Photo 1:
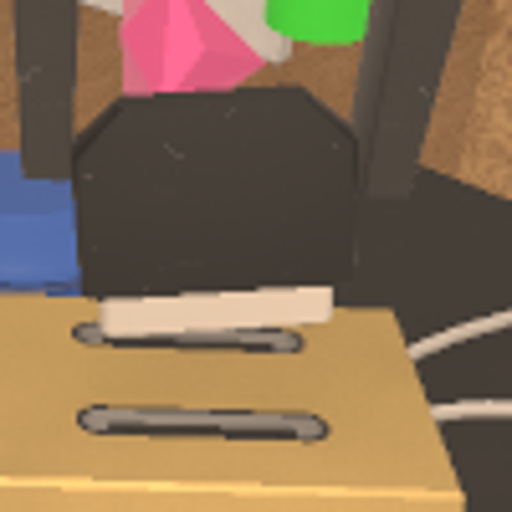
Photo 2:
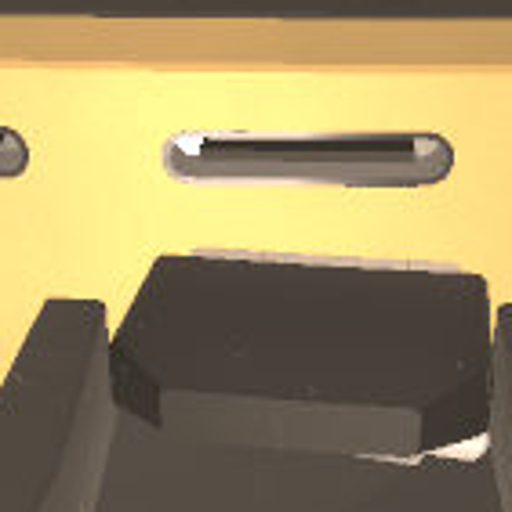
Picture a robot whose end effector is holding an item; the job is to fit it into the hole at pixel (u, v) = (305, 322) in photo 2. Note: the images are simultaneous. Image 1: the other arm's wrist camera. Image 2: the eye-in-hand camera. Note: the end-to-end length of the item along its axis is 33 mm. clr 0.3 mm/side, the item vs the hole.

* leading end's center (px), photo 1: (216, 323)
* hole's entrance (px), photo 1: (203, 423)
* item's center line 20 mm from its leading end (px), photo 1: (213, 191)
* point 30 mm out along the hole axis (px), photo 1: (227, 229)
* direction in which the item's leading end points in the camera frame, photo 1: [0.04, 0.80, 0.59]
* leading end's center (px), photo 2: (324, 271)
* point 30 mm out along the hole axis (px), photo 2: (305, 467)
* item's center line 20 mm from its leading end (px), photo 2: (304, 356)
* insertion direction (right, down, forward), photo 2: [0.01, -0.29, 0.96]
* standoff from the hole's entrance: 8.8 mm
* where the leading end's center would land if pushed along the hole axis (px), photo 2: (323, 236)
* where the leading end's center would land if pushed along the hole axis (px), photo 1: (209, 375)
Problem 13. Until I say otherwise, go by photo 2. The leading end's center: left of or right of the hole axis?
right
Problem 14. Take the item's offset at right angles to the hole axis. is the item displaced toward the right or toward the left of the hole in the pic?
toward the right
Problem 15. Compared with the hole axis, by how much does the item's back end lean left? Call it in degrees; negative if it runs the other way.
7
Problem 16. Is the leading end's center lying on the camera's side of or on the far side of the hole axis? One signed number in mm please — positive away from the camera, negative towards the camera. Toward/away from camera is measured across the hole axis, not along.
-13.5
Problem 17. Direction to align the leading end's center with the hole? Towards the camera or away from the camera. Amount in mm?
13.5 mm away
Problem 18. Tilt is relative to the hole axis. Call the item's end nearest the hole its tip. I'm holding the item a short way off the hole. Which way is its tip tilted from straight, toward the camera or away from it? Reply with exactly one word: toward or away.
away
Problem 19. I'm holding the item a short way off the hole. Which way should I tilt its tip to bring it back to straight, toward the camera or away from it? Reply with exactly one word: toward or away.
toward
